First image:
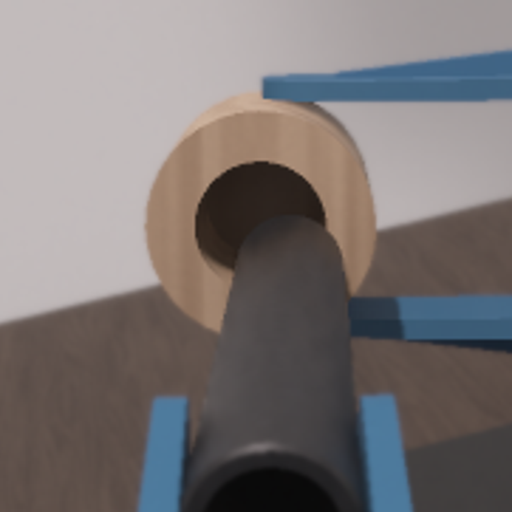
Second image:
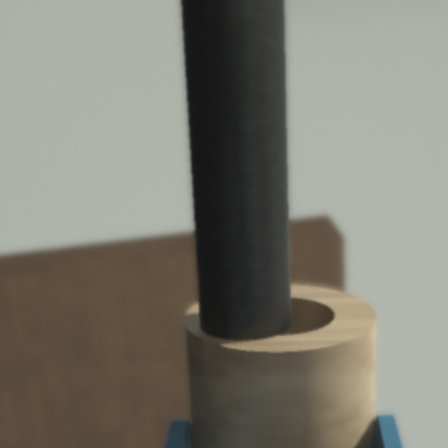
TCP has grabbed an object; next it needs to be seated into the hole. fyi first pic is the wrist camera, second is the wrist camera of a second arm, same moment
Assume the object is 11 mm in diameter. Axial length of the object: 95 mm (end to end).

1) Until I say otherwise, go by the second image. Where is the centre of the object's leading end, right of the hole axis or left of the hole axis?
Left
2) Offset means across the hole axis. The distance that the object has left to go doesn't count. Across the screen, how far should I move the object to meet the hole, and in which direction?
4.3 mm to the right
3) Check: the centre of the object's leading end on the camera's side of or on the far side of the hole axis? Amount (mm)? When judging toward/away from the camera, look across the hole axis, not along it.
2.9 mm to the camera's side
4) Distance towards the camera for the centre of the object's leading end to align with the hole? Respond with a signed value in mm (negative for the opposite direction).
-2.9
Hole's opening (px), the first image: (260, 227)
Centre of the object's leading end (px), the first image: (290, 268)
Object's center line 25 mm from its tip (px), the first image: (287, 313)
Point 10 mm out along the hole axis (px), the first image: (258, 241)
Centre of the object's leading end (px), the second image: (245, 323)
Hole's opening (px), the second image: (280, 315)
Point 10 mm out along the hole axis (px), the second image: (278, 236)
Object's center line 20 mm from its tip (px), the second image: (238, 155)
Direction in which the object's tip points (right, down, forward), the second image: [0.00, 0.90, 0.44]
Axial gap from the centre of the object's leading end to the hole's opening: 0.2 mm
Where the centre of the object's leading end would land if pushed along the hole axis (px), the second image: (245, 324)
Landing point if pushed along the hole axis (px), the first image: (290, 268)
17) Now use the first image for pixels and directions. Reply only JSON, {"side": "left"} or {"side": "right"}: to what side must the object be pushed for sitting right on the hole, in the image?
{"side": "left"}
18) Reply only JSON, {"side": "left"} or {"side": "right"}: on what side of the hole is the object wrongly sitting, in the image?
{"side": "right"}
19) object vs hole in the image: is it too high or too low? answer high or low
low
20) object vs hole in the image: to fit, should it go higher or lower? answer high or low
high
